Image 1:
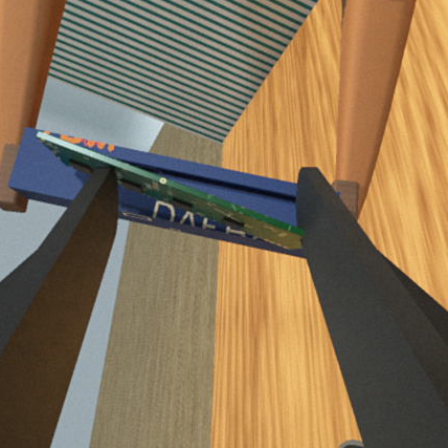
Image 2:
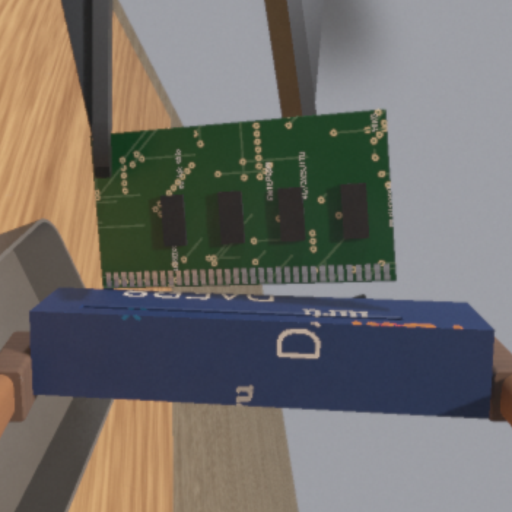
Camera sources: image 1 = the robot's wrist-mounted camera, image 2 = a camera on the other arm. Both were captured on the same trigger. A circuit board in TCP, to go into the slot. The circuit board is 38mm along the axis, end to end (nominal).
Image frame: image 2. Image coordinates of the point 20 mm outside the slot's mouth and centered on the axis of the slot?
[238, 222]

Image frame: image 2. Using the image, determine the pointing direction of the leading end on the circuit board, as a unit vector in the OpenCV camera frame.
[0.07, 1.00, 0.05]

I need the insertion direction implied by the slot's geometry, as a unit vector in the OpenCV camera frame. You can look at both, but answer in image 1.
[0.01, 0.21, 0.98]

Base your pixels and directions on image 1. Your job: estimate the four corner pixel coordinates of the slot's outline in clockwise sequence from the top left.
[79, 151], [301, 197], [299, 204], [77, 158]

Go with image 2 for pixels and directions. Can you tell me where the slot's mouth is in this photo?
[237, 311]

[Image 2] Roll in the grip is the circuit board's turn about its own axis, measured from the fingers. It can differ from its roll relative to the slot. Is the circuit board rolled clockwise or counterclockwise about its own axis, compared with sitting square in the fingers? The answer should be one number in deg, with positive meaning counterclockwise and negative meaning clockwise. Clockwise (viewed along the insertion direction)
-20

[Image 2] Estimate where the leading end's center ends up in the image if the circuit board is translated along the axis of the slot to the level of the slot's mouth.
[241, 299]

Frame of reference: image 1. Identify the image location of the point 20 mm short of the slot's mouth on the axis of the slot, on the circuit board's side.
[185, 159]

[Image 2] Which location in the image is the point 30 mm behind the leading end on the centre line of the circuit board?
[232, 156]

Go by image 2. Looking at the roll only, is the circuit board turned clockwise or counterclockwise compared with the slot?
clockwise

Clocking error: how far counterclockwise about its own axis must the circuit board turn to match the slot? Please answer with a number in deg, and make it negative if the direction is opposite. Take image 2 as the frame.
8

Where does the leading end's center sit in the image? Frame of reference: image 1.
[179, 205]

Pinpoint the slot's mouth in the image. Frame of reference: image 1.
[188, 177]

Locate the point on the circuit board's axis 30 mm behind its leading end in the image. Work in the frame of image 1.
[180, 192]

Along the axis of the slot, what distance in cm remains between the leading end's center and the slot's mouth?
0.35 cm

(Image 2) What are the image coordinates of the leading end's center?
[242, 284]

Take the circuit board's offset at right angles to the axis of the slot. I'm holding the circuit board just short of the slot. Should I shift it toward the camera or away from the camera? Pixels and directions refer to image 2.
I should shift it toward the camera.

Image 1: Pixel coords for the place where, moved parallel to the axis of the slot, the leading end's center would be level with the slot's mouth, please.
[180, 207]

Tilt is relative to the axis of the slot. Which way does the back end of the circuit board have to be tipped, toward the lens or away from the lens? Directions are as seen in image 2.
Toward the lens

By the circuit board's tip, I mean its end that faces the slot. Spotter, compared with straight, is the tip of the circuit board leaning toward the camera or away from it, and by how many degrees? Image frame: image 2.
Toward the camera, 4°

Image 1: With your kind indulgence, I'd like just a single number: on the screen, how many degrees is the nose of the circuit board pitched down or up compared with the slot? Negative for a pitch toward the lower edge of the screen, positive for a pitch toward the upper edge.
+5°

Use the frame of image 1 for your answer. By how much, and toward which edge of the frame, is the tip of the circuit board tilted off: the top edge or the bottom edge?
5° toward the top edge
